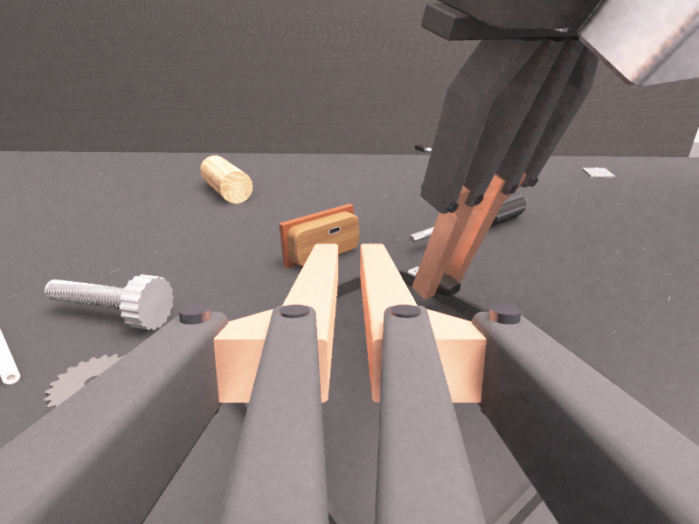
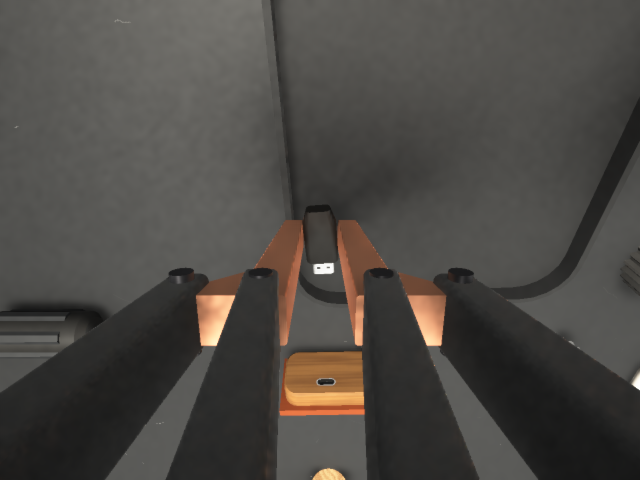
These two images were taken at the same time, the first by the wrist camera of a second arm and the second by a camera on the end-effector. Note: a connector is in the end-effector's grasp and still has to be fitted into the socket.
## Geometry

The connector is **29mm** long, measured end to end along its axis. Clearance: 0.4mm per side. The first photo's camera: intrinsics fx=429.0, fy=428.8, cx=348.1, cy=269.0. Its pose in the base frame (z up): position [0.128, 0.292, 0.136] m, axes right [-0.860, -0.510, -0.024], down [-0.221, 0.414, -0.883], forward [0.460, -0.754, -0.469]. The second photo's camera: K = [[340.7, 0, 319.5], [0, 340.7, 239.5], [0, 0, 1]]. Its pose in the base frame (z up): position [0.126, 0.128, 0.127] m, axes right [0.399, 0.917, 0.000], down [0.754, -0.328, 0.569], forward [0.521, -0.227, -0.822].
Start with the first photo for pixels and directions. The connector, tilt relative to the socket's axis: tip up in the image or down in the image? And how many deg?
Down, 2°
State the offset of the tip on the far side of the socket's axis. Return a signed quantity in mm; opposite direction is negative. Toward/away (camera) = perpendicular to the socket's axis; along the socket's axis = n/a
-1
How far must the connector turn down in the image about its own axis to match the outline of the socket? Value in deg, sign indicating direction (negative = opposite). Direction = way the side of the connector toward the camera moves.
0
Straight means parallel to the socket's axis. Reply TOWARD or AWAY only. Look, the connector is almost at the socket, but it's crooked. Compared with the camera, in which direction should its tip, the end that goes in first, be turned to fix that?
AWAY
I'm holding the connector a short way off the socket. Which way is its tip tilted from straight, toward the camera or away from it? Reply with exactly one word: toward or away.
toward
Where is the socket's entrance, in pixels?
[334, 230]
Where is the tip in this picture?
[412, 270]
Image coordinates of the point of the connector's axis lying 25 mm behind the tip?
[449, 286]
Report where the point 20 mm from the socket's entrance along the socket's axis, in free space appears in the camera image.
[352, 239]
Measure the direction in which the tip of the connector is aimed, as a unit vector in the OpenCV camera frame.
[-0.65, -0.34, 0.68]
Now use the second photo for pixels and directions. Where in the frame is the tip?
[324, 272]
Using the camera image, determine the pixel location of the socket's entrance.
[325, 381]
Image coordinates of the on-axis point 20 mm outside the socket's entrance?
[325, 358]
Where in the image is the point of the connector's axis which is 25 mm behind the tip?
[318, 218]
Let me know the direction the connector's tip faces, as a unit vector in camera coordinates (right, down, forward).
[0.08, 0.82, 0.57]
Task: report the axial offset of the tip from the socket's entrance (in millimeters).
75 mm
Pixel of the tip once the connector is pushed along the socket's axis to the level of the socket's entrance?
[327, 382]
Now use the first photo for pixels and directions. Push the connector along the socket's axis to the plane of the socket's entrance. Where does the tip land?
[333, 230]
